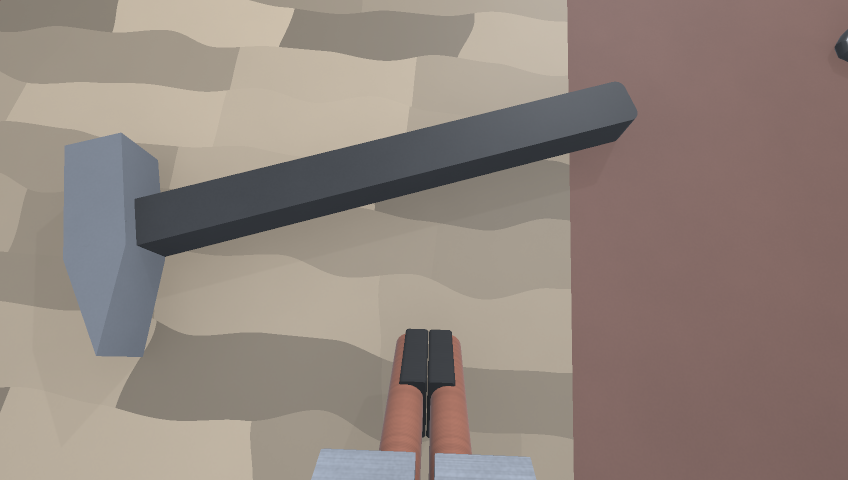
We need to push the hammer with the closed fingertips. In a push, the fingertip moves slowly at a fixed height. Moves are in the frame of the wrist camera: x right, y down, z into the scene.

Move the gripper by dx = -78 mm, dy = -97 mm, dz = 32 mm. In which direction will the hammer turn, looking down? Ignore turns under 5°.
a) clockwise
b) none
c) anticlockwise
c

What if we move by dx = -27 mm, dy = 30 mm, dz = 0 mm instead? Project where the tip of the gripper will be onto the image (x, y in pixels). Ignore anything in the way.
[349, 440]

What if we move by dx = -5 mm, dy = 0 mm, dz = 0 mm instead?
[413, 354]

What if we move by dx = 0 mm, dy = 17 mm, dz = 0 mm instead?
[428, 404]

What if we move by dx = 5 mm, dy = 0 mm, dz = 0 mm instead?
[442, 354]

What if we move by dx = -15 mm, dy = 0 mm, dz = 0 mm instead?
[386, 354]
